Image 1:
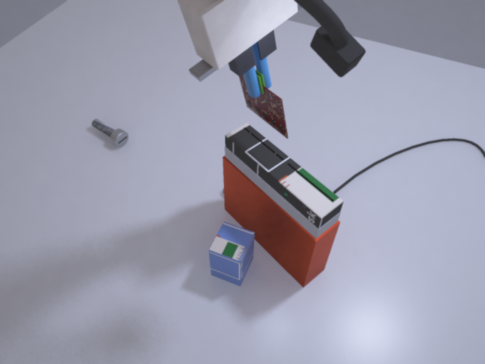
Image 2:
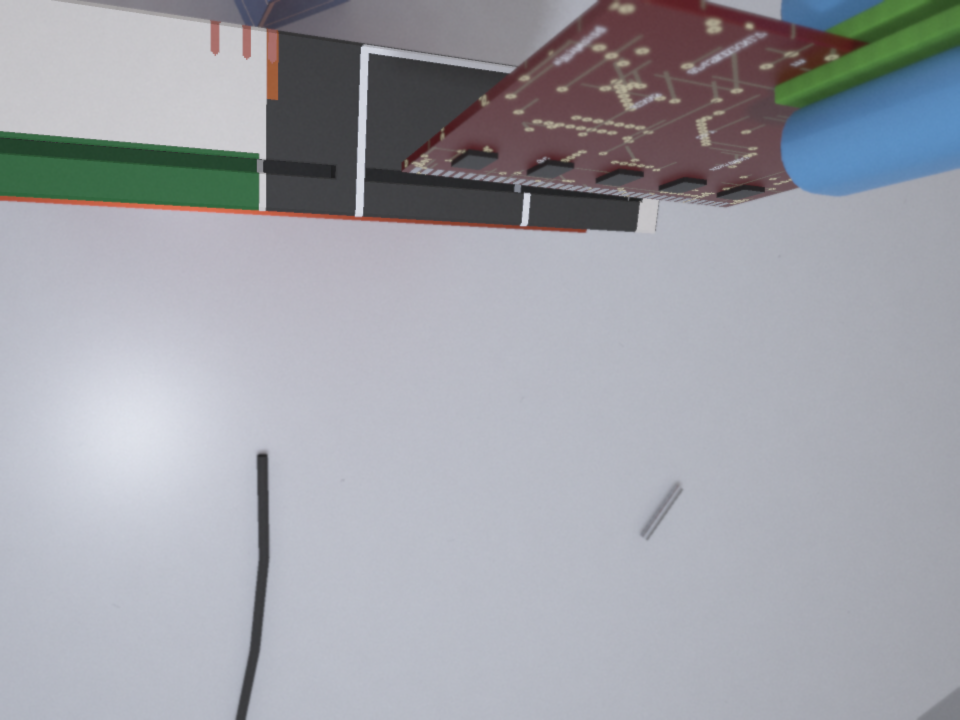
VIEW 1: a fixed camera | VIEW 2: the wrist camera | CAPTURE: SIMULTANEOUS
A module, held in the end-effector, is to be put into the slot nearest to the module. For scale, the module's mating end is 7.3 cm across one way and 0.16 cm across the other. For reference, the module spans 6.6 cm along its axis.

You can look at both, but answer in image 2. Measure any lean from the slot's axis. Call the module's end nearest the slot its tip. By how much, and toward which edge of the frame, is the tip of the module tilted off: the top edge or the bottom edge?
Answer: 13° toward the bottom edge

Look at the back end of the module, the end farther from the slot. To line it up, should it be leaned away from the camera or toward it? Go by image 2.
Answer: Toward it

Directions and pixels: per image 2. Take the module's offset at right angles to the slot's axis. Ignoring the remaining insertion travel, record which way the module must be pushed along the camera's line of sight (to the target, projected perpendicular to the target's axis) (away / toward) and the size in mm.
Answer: Away, 3.5 mm
